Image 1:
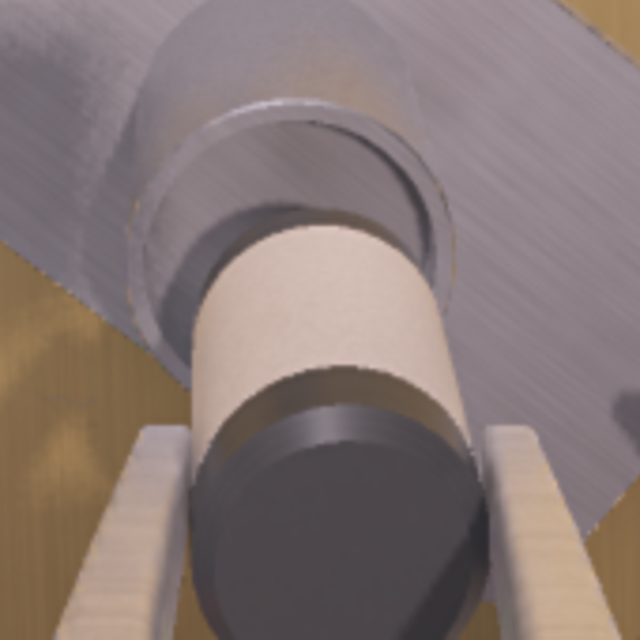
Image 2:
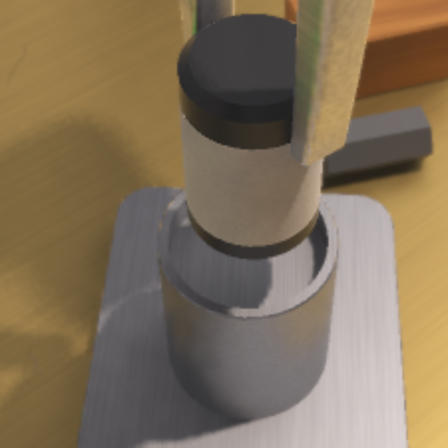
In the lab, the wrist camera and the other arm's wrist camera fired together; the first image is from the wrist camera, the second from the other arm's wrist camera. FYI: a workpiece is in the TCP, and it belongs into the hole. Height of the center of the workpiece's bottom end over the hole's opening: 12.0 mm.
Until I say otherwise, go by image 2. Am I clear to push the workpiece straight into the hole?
Yes. It's lined up and straight, so slide it straight in.
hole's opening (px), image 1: [291, 263]
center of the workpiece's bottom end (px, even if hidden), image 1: [315, 317]
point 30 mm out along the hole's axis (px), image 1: [305, 406]
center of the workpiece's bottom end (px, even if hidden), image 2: [252, 209]
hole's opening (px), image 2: [247, 237]
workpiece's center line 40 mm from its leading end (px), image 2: [253, 67]
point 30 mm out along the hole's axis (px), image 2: [247, 143]
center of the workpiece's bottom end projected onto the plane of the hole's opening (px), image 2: [252, 244]
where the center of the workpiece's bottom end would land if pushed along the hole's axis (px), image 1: [308, 265]
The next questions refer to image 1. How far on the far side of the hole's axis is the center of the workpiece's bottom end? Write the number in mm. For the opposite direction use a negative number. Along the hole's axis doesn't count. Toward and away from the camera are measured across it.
0.5
